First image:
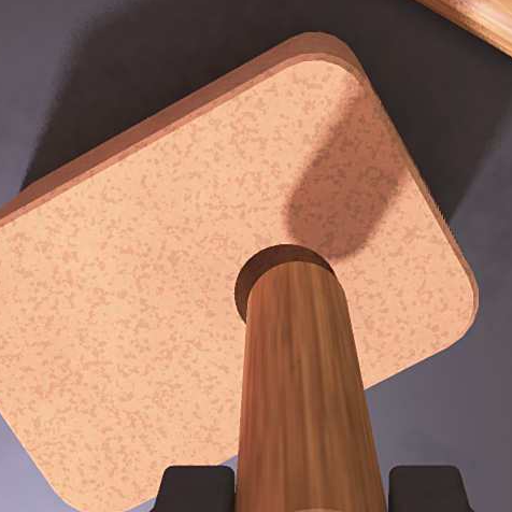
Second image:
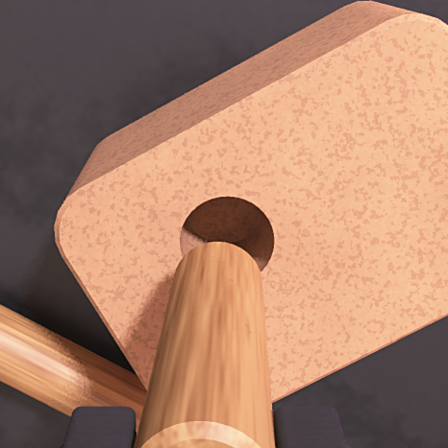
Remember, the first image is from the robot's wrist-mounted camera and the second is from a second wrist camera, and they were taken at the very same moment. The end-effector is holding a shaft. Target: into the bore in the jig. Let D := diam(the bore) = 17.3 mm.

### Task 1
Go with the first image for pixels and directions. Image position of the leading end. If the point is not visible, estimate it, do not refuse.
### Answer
(297, 304)
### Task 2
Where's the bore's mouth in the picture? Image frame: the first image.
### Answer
(287, 294)
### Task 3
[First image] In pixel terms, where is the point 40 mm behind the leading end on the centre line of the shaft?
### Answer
(308, 479)
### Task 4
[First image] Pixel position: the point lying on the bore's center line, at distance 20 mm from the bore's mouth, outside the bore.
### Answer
(282, 350)
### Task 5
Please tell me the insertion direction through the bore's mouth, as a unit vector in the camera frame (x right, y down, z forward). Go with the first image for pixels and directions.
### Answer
[0.00, -0.19, 0.98]
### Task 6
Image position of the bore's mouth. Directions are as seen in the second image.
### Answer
(227, 241)
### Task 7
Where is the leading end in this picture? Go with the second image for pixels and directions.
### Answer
(217, 281)
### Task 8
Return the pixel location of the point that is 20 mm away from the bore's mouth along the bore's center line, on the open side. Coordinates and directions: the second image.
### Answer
(230, 289)
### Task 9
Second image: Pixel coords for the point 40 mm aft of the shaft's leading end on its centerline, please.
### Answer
(207, 413)
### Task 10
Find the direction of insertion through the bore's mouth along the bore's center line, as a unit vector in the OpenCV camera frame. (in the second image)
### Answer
[0.00, -0.19, 0.98]
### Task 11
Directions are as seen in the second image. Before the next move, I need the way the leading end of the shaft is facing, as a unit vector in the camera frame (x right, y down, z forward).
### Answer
[0.05, -0.14, 0.99]
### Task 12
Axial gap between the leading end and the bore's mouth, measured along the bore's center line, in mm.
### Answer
10.8 mm
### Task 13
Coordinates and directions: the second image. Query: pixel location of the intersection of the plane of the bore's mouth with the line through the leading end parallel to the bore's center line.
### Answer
(216, 256)
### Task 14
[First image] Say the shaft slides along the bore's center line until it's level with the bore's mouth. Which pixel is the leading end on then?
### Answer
(298, 277)
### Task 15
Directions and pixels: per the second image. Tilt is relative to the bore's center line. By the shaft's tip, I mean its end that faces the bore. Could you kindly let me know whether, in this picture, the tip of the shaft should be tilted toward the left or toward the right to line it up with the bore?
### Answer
The tip should be tilted toward the left.
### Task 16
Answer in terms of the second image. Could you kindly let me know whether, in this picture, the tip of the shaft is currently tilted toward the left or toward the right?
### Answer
The tip is tilted toward the right.
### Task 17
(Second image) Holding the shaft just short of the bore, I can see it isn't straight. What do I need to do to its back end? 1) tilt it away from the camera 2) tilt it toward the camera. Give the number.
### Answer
1
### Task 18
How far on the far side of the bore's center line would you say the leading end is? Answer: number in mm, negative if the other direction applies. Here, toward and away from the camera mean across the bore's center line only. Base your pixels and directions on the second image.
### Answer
2.8
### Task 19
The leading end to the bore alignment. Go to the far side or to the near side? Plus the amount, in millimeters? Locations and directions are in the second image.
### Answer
Near side, 2.8 mm
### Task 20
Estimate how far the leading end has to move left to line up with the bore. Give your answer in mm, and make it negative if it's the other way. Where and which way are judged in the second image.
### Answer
-2.0
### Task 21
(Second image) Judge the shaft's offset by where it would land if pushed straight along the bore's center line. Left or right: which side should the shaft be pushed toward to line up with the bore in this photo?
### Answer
right
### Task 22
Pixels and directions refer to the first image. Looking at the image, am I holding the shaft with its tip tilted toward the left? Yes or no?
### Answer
Yes
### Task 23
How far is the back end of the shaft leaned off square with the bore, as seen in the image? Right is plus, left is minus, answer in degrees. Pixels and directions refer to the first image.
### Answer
3°
